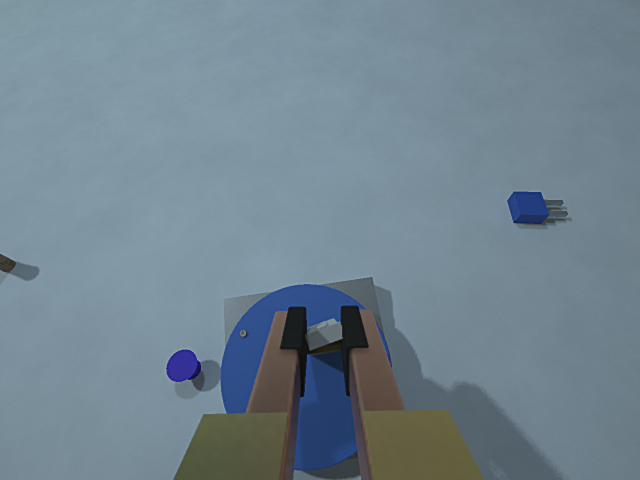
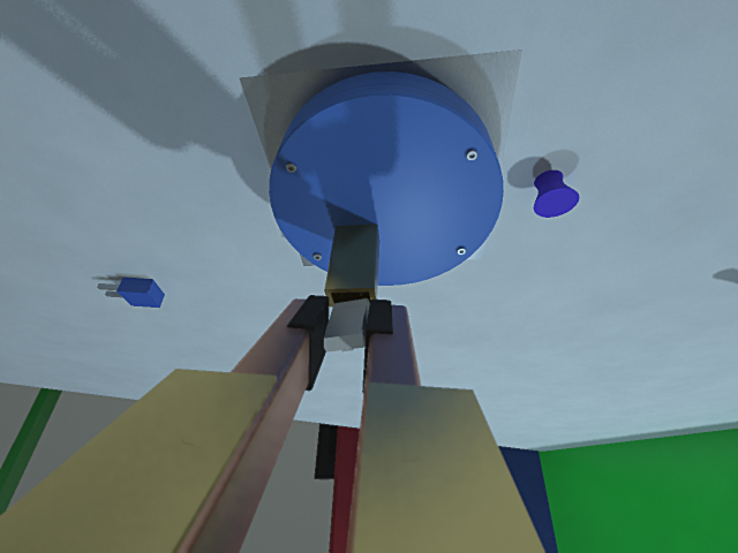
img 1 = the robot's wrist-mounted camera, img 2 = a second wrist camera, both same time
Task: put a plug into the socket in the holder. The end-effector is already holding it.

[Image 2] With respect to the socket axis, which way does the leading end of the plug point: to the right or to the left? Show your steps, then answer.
Leading end at [352, 306]
20 mm back along its center line: [344, 339]
If it were straight, that would be at [348, 346]
The difference has a component of 4.8 px to the left
At about 2.56 px/mm, that's 4.8 / 2.56 = 1.9 mm
Its back end leans asin(1.9 / 20) = 5° that way, so its leading end points to the right
Answer: Right
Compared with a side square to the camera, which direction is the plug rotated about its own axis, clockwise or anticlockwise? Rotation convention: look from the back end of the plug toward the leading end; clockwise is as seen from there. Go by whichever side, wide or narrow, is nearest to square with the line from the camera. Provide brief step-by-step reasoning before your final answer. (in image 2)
Across its leading end, its midline runs from [336, 309] to [370, 304]
Square to the camera, that would run from [335, 302] to [370, 310]
So it's rolled about 29° anticlockwise
Answer: Anticlockwise
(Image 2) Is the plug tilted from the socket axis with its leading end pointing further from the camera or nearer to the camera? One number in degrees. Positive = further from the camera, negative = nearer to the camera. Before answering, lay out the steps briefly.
If it were straight, the plug would be seen about 53° from end-on
It's seen about 40° from end-on
Its back end leans 53 - 40 = 13° nearer to the camera, so its leading end points further from the camera
Answer: 13
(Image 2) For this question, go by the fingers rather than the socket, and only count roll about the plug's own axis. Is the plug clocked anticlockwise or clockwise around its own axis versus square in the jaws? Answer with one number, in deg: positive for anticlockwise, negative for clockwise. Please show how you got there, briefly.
Across its leading end, its midline runs from [336, 309] to [370, 304]
Square in the fingers, that would run from [335, 304] to [370, 308]
So it's rolled about 18° anticlockwise
Answer: 18
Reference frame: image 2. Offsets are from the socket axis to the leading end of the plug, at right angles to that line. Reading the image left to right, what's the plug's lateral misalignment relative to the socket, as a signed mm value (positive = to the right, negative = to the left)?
+1.2 mm
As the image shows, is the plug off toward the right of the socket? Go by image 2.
Yes
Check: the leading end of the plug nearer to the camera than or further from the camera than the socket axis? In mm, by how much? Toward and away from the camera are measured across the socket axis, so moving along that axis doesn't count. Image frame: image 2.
Further, 4.9 mm
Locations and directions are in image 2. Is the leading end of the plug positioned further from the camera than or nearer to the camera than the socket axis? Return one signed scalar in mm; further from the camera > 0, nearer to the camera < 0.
4.9
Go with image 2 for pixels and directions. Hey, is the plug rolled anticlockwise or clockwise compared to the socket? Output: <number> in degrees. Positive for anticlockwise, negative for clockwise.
11
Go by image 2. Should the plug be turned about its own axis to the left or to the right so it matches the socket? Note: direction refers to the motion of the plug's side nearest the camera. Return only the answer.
Right
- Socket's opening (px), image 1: [324, 339]
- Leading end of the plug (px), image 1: [322, 329]
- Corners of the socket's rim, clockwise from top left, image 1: [307, 334], [338, 329], [340, 344], [309, 348]
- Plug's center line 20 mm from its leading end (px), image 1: [324, 335]
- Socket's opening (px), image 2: [351, 297]
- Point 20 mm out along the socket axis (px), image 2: [346, 337]
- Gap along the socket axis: 0.9 mm
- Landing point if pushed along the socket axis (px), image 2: [353, 305]
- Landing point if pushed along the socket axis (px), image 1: [322, 329]
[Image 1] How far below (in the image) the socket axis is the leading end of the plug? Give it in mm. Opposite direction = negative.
-4.9
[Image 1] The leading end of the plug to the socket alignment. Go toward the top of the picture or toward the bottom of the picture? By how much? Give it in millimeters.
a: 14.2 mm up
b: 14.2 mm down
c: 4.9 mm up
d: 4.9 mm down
d
